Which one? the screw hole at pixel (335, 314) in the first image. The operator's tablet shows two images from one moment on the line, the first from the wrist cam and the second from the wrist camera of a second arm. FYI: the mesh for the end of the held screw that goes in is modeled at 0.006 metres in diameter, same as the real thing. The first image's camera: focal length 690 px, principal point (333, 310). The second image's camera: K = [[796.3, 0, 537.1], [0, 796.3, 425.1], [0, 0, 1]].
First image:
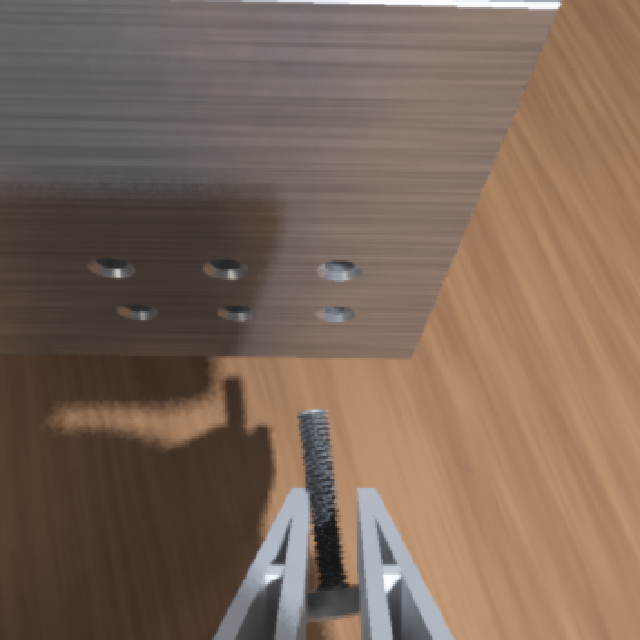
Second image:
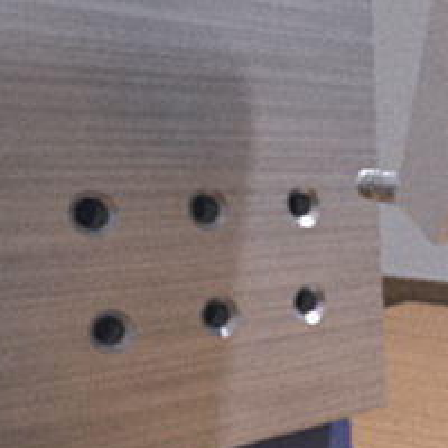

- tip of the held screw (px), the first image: (312, 412)
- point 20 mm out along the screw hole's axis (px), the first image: (335, 394)
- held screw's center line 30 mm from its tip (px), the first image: (332, 587)
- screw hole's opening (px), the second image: (309, 303)
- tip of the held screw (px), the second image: (366, 184)
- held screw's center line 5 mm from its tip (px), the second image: (384, 187)
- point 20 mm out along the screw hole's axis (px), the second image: (358, 316)
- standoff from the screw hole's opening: 32.3 mm
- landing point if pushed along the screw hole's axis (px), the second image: (281, 175)
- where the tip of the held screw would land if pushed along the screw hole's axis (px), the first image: (314, 255)
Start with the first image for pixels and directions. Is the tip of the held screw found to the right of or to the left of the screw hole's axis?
left
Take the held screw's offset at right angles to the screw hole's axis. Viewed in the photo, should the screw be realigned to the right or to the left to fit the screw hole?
Right
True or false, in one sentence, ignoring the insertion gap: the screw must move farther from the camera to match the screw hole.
True, it must move farther from the camera.
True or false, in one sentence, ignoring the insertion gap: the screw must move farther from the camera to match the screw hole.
True, it must move farther from the camera.
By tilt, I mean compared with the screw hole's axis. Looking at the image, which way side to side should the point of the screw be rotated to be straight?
Right
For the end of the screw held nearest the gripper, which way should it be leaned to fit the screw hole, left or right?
left
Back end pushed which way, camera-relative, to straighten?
Toward the camera.
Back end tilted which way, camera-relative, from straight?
Away from the camera.
